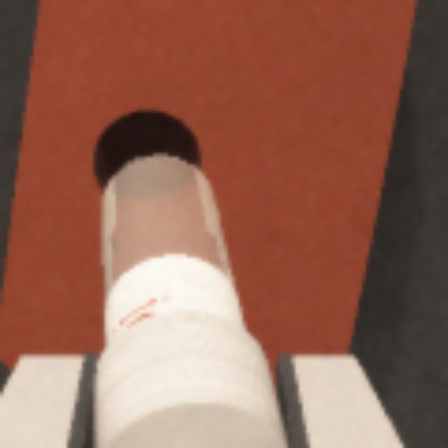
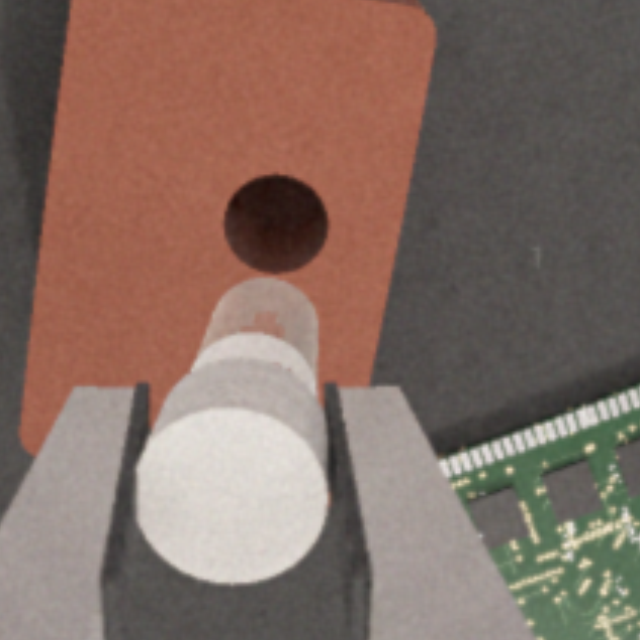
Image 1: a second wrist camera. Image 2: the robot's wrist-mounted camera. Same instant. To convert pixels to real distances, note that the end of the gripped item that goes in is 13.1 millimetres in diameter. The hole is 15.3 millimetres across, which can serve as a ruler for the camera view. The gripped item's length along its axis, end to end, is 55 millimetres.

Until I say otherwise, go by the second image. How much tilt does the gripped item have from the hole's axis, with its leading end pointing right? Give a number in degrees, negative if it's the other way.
+1.2
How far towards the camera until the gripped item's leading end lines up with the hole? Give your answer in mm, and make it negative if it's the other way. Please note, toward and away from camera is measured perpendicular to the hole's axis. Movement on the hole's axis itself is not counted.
+3.8
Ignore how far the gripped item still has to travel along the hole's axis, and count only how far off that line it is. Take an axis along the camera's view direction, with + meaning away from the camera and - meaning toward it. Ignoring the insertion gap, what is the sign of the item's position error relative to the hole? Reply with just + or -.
+
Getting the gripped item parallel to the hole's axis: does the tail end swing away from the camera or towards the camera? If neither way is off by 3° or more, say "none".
away
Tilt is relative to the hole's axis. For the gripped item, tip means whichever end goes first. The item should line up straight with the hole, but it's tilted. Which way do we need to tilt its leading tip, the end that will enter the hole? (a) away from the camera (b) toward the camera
b
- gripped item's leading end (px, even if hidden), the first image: [157, 204]
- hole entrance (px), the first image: [147, 163]
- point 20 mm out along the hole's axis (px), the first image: [153, 206]
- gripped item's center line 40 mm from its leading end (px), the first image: [182, 387]
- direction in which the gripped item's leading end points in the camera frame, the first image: [-0.07, -0.27, 0.96]
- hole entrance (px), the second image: [275, 224]
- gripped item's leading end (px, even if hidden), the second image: [265, 327]
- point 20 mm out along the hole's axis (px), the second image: [270, 269]
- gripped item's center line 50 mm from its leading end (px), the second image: [233, 478]
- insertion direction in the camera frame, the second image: [0.07, -0.16, 0.99]
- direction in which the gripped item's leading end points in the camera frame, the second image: [0.07, -0.04, 1.00]
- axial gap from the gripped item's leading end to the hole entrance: 31.1 mm
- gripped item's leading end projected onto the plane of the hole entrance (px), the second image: [274, 249]
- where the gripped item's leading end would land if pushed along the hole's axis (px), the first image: [148, 136]
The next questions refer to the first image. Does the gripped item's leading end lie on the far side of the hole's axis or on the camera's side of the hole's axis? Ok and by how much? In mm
camera's side, 3.7 mm
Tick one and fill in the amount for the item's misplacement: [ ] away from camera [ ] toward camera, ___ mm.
Toward camera, 3.7 mm
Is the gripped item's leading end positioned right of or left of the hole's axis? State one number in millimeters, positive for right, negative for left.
+0.6
